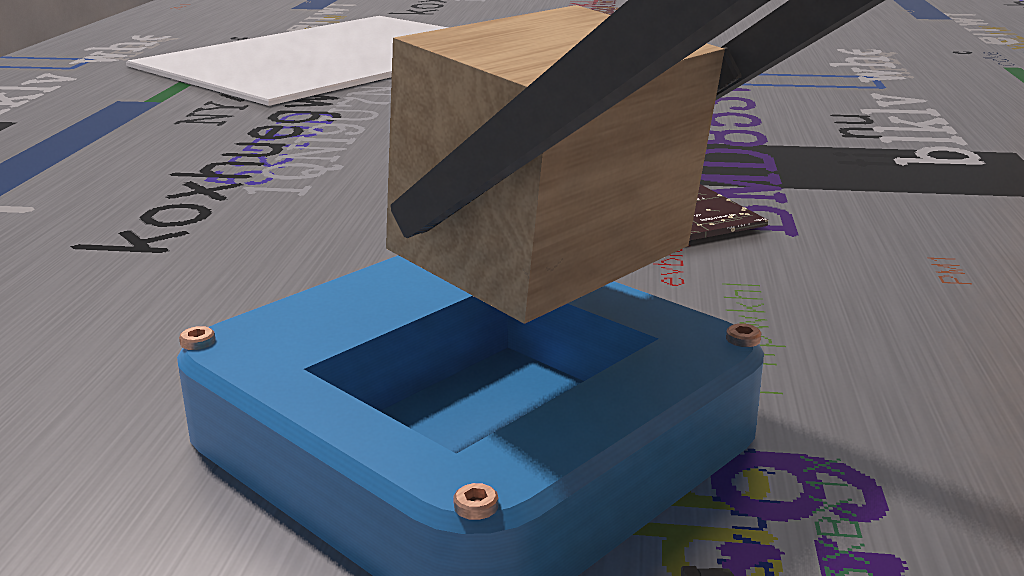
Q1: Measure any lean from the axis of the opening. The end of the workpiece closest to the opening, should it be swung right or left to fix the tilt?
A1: It should be swung right.
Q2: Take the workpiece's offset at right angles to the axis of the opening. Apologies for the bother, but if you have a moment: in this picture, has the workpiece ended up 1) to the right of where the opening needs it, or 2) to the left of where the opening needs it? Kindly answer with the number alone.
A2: 1
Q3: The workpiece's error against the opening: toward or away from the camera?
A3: Away
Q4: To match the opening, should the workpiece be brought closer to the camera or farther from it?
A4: Closer
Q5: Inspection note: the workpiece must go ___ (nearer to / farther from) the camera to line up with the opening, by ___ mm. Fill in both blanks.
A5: Nearer to, 10.7 mm
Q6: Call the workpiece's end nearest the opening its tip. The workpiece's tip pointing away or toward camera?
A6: away
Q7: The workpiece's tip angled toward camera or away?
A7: away
